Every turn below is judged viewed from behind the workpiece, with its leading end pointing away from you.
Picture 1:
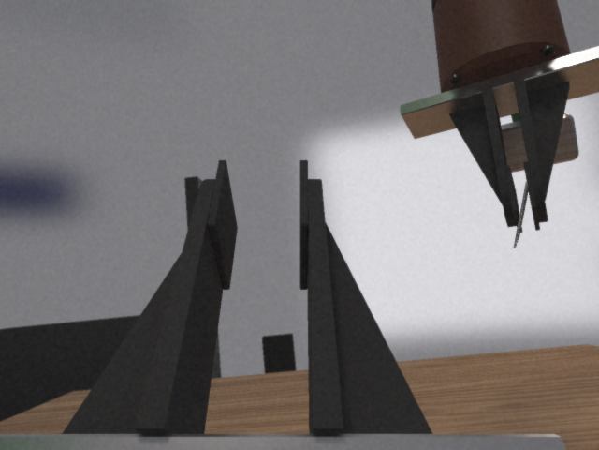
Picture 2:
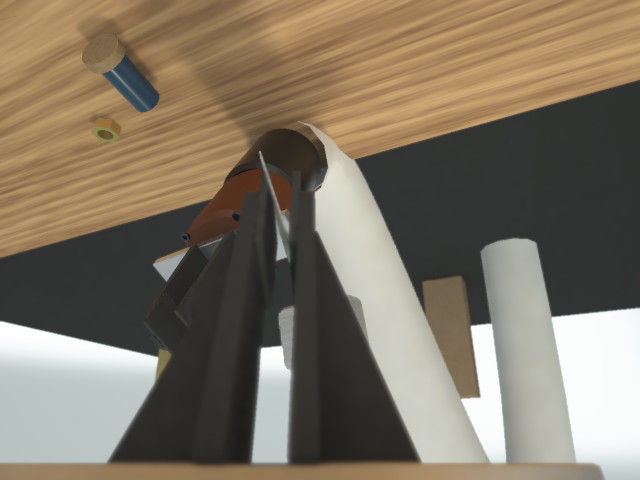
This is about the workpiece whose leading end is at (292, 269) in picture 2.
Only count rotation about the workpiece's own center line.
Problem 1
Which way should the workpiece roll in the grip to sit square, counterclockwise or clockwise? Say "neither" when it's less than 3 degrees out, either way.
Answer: Clockwise
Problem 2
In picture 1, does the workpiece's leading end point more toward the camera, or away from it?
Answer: Toward
